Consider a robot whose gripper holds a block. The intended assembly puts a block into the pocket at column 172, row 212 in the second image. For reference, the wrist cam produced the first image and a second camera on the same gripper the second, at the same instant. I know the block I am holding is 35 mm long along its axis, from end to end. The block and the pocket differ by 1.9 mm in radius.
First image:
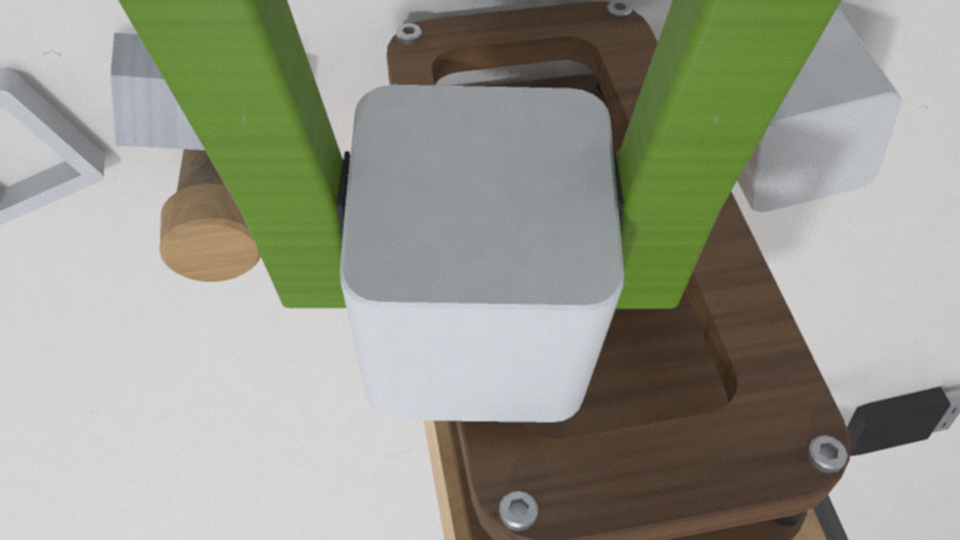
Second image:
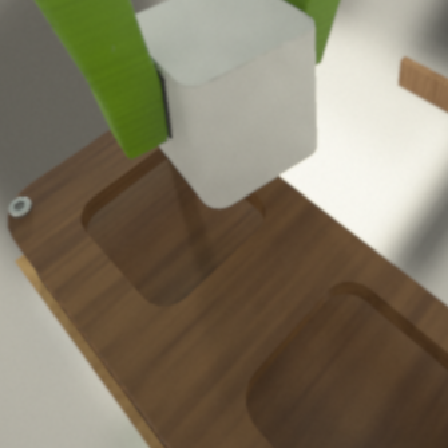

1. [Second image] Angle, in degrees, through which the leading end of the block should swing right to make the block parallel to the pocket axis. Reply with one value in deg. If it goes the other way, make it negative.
-4

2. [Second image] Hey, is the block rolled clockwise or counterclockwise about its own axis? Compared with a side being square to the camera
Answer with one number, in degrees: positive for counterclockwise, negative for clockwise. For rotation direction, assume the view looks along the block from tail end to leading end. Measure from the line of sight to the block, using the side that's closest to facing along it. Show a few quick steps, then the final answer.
Across its leading end, its midline runs from x=181, y=172 to x=283, y=114
Square to the camera, that would run from x=174, y=152 to x=295, y=131
So it's rolled about 26° counterclockwise
Answer: 26

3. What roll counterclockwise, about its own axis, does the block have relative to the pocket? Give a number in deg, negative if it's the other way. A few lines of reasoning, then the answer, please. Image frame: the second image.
Across its leading end, its midline runs from x=181, y=172 to x=283, y=114
Matched to the pocket, that would run from x=188, y=179 to x=276, y=109
So it's rolled about 11° clockwise
Answer: -11

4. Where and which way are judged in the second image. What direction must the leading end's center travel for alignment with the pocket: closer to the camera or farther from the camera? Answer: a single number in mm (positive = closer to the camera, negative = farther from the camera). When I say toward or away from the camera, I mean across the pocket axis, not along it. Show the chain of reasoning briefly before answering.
The second image: leading end at x=234, y=142, pocket at x=172, y=212
The first image: leading end at x=475, y=322, pocket at x=605, y=328
Let g be the gap along the axis, d the offset away from the second image's camera, and s the offset to the right in the second image
s ≈ 17.2 mm
In the second image it looks 12.9 mm out along the axis: 0.53 g + 0.84 d - 0.11 s = 12.9
In the first image it looks -3.5 mm out along the axis: 0.57 g - 0.81 d + 0.15 s = -3.5
Solving: g = 7.6 mm, d = 12.8 mm
Answer: 12.8

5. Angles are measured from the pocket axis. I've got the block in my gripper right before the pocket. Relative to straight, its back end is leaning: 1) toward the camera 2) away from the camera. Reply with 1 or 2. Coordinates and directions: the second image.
2

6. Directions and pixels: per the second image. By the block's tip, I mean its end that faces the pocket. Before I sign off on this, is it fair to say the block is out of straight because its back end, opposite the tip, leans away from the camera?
Yes
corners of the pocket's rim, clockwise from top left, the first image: x=477, y=259, x=675, y=230, x=750, y=406, x=522, y=445
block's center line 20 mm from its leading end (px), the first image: x=478, y=254
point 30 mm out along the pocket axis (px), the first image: x=633, y=203
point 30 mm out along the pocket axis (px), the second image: x=155, y=132
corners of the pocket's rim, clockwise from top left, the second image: x=70, y=213, x=180, y=132, x=277, y=211, x=162, y=319
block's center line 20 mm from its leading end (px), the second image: x=224, y=80
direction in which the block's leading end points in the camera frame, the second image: [0.13, 0.76, 0.63]
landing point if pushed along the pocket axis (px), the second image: x=235, y=160
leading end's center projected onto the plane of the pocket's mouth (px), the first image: x=474, y=349

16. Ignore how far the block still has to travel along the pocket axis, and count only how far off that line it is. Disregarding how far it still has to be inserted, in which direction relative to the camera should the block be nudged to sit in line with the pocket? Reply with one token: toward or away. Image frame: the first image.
away
